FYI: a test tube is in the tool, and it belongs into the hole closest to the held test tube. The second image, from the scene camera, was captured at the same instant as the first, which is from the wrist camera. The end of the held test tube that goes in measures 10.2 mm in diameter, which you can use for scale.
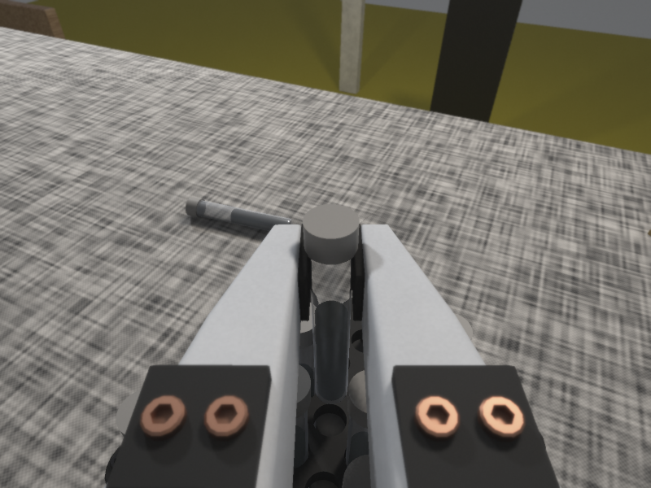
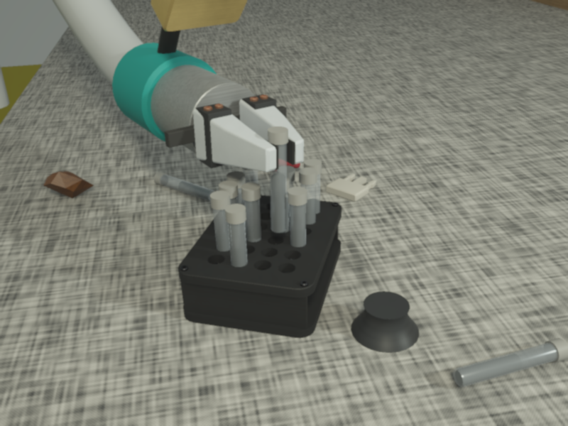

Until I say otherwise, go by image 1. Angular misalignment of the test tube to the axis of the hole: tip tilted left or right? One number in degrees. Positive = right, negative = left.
1
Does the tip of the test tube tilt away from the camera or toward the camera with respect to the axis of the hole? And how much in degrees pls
0°
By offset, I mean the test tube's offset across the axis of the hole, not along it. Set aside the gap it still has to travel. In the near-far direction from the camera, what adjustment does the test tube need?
Move it nearer the camera.
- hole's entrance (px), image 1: (329, 419)
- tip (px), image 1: (331, 390)
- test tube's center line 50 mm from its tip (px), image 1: (331, 279)
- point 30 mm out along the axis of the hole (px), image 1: (332, 367)
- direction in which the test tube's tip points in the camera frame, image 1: [0.01, 0.76, 0.65]
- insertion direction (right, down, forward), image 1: [-0.01, 0.75, 0.66]
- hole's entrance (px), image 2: (275, 240)
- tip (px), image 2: (278, 229)
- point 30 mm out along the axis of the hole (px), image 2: (274, 199)
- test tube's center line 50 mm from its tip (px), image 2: (278, 157)
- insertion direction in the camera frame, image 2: [0.03, 0.88, 0.47]
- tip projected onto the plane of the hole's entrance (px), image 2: (279, 243)
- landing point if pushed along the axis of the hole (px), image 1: (330, 407)
